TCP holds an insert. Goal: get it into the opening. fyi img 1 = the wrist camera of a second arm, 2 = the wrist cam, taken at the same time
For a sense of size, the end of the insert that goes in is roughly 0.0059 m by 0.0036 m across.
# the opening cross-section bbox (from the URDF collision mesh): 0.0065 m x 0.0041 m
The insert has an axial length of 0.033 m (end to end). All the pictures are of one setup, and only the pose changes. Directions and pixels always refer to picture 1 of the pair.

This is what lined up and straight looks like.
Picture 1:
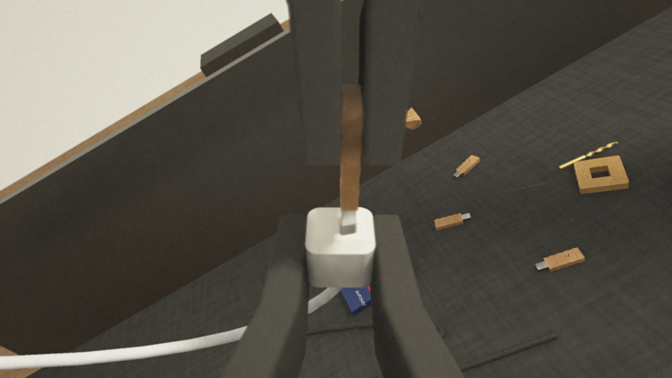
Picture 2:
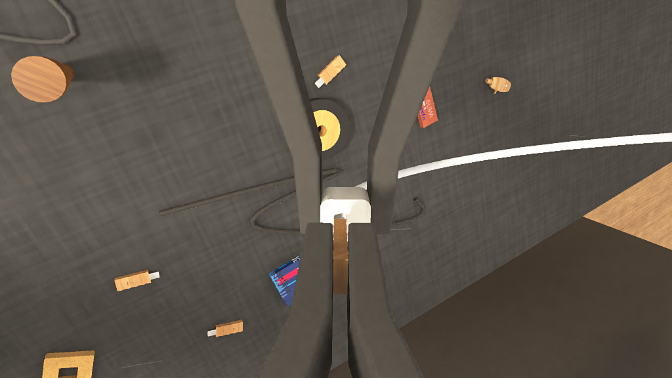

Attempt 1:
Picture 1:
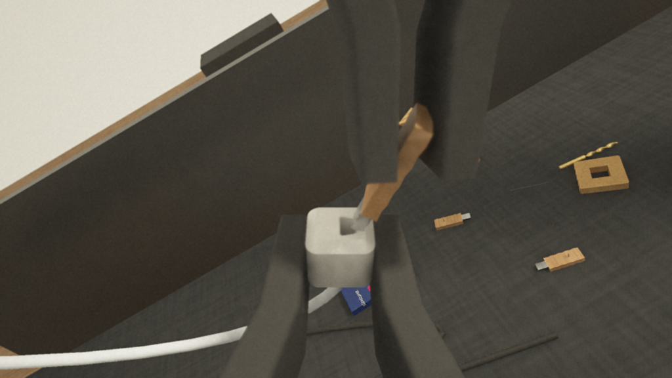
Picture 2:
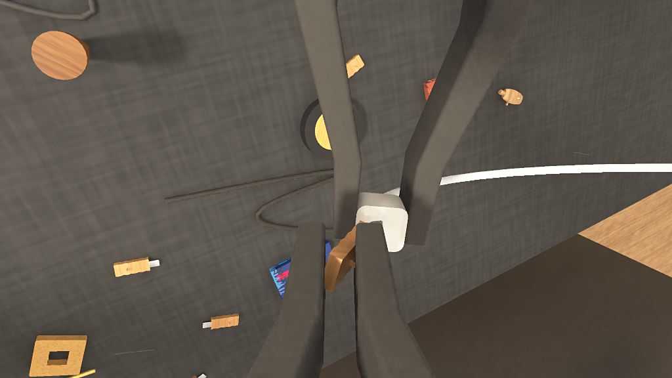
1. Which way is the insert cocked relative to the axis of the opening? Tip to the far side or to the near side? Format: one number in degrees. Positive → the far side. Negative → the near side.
0
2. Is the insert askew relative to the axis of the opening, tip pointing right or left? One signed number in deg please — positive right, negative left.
-21
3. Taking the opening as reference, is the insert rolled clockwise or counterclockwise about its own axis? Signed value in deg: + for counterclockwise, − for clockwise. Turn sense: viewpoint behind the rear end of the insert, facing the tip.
-11
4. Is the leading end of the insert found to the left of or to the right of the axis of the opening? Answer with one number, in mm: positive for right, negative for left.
3
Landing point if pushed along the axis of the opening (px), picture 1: [358, 225]
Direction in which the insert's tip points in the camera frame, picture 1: [-0.36, 0.69, 0.63]
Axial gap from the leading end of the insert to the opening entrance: 1 mm

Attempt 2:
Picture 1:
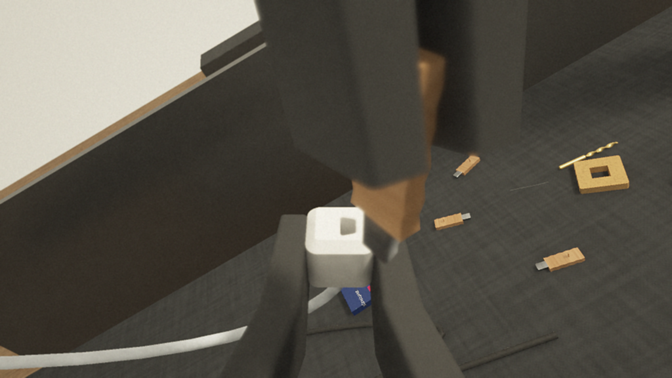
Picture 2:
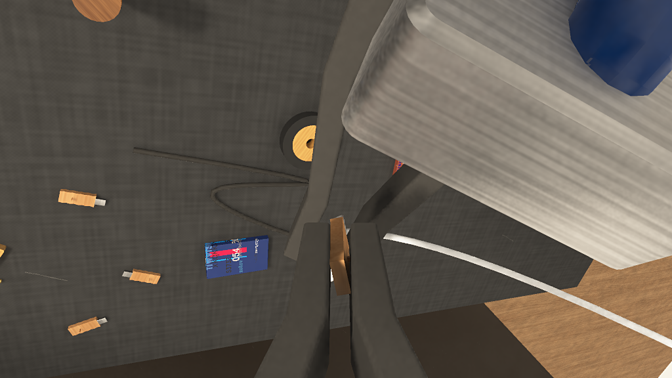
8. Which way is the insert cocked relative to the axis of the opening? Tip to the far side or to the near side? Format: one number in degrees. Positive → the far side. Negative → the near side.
-1
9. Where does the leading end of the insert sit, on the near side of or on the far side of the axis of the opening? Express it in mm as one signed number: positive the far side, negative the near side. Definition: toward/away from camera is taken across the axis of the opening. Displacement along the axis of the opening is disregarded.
-26
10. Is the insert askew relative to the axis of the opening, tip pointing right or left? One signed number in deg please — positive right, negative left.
1
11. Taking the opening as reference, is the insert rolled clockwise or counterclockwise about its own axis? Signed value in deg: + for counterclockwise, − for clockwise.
38
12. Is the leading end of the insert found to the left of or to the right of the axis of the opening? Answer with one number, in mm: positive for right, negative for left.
7
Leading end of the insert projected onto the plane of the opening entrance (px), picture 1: [372, 322]
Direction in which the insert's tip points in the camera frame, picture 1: [0.01, 0.77, 0.64]
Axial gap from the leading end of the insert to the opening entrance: 22 mm
